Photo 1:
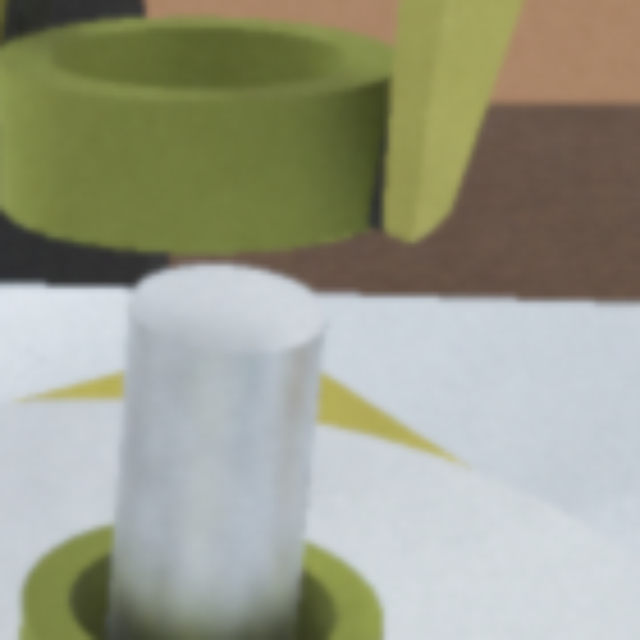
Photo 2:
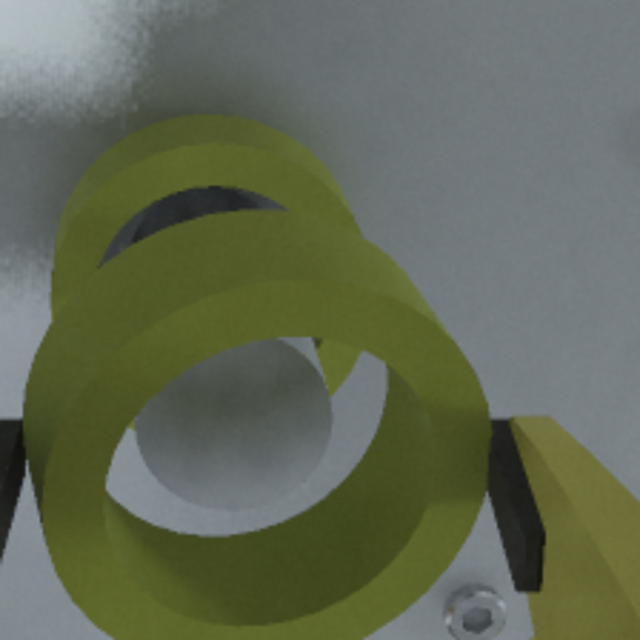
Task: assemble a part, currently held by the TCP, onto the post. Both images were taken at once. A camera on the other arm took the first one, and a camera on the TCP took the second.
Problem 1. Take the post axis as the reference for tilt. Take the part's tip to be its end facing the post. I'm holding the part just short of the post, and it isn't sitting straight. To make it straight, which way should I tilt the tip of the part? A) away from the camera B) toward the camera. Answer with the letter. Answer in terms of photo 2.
A

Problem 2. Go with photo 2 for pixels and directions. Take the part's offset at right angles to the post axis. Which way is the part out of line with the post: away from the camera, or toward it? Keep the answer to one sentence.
It is out of line toward the camera.

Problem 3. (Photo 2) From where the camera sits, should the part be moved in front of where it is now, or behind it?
behind

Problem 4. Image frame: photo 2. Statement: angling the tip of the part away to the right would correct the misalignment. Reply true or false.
true
